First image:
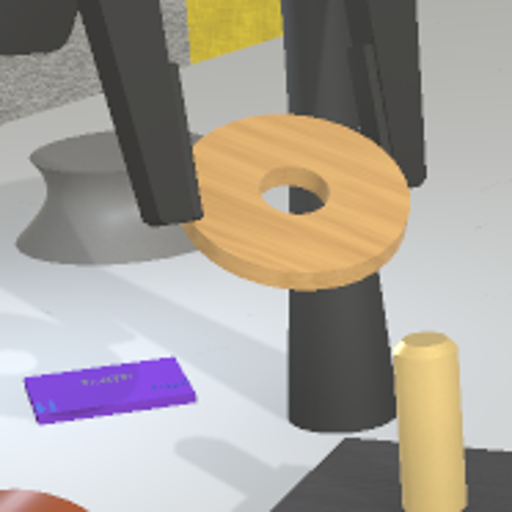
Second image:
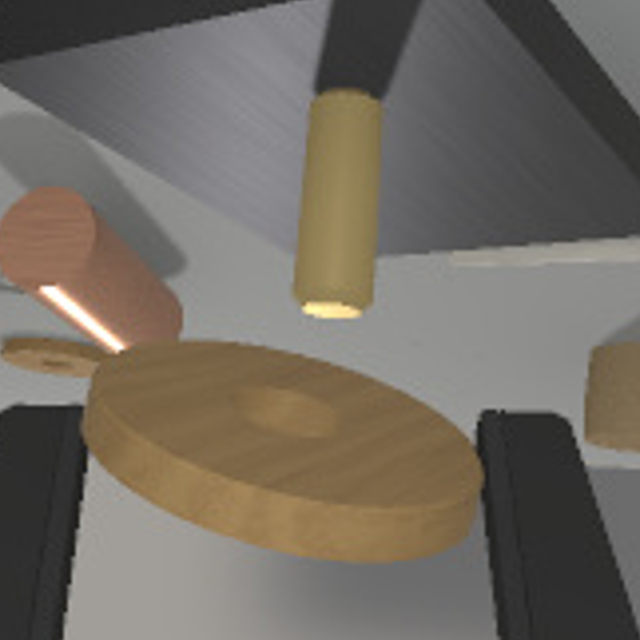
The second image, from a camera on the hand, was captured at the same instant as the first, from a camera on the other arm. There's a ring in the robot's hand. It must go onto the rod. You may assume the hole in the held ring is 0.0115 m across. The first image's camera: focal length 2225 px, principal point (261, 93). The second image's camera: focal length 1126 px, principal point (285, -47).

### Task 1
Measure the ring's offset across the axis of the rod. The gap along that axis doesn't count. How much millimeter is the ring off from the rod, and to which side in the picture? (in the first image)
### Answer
19.8 mm to the left
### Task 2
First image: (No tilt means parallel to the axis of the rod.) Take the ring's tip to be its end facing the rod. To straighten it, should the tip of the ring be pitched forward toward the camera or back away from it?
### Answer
The tip should be pitched forward toward the camera.
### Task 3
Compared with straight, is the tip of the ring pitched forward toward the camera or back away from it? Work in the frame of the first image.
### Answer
The tip is pitched back away from the camera.
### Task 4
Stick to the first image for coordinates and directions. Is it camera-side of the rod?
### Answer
No.
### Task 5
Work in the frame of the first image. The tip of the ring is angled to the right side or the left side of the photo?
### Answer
It is angled to the left side.
